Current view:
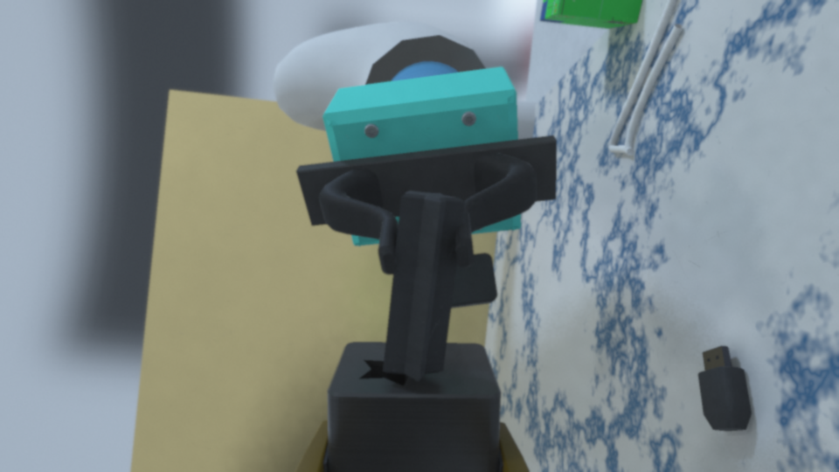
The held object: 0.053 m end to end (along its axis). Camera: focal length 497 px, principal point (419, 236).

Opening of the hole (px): (392, 369)
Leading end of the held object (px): (410, 369)
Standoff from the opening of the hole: 0.0023 m
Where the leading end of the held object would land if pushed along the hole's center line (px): (410, 376)
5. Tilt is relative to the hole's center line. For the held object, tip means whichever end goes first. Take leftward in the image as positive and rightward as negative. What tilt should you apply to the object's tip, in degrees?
-6°
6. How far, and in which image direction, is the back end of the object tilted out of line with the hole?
6° to the right
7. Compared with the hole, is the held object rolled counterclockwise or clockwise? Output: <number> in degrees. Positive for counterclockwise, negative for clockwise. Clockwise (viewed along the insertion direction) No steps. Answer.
-4
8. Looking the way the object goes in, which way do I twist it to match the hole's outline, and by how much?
Counterclockwise, 4°
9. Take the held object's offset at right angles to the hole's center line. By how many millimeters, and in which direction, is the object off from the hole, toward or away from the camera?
5.0 mm toward the camera
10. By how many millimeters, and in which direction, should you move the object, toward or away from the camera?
5.0 mm away from the camera
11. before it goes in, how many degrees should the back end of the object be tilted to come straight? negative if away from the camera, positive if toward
-2°
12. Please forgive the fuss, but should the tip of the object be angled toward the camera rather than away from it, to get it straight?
Yes
